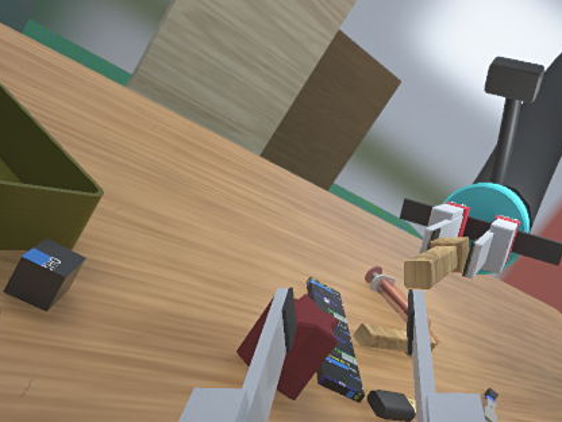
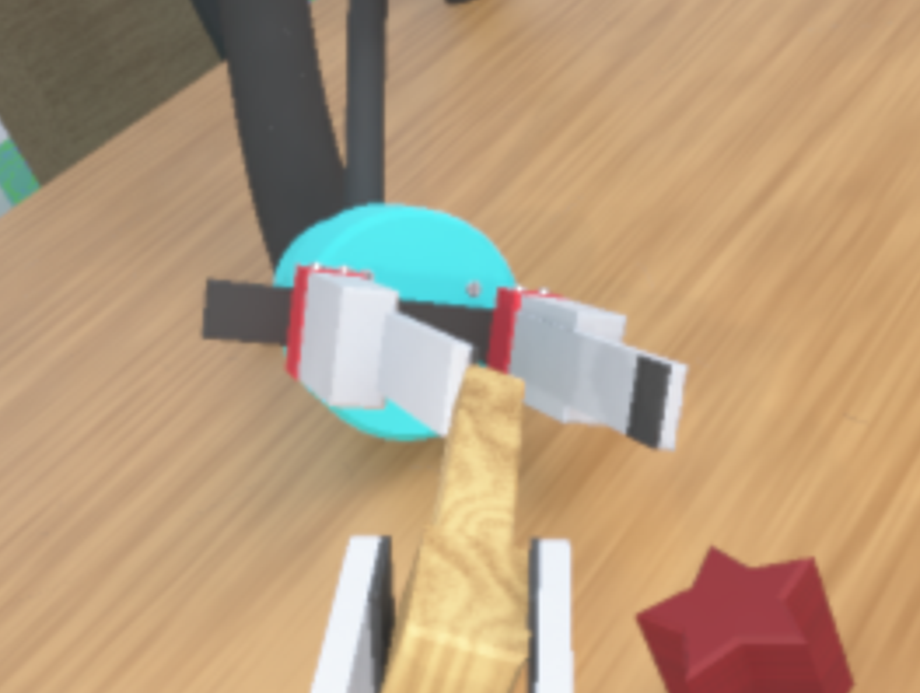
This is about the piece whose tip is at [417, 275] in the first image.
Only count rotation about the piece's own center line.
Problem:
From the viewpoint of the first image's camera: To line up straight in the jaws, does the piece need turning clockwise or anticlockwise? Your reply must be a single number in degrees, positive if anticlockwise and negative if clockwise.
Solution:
-17
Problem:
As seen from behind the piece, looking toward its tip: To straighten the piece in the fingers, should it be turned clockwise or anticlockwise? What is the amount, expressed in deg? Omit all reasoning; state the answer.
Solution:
17 degrees anticlockwise
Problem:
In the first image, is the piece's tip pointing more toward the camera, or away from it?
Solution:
Toward
